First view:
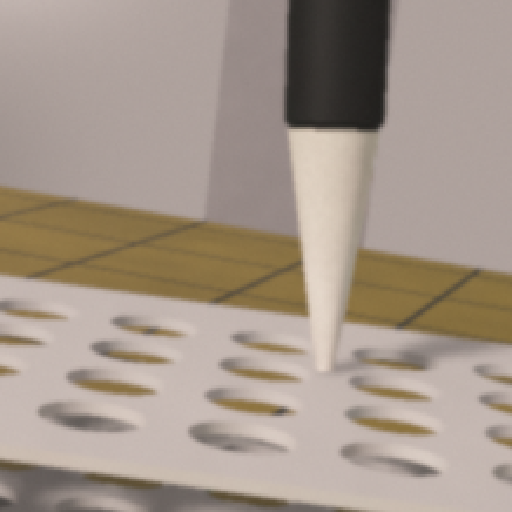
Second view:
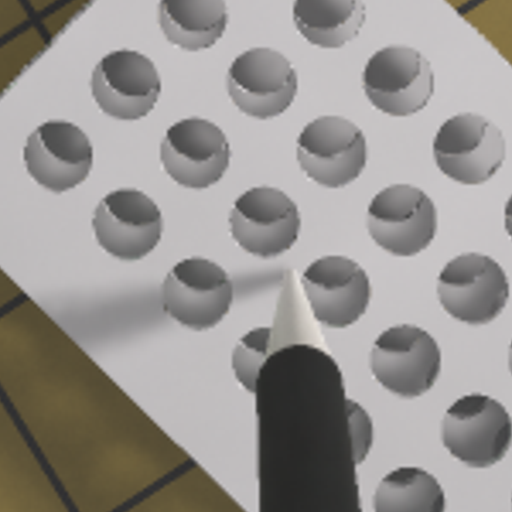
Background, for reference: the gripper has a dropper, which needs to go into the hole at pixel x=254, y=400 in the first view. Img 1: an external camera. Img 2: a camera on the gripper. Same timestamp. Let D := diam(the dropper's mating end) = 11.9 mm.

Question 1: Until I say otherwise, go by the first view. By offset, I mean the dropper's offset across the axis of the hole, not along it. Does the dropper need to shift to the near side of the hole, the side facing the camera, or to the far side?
near
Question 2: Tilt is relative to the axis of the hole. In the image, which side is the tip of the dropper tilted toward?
Right
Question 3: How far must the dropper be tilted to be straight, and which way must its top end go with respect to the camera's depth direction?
6 degrees, top end toward the camera
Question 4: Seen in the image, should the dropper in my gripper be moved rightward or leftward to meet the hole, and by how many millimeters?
Leftward, 8 mm
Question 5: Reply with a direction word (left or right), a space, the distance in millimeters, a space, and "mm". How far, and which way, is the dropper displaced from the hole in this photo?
right 8 mm
